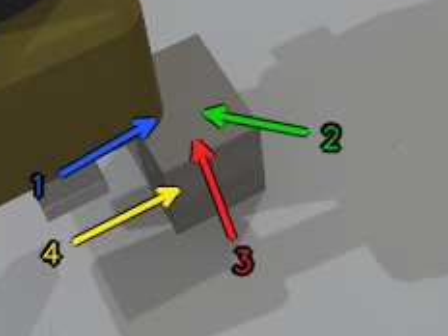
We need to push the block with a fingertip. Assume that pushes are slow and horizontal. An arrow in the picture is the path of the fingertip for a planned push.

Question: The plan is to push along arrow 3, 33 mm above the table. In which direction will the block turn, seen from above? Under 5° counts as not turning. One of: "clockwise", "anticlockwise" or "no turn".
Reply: no turn
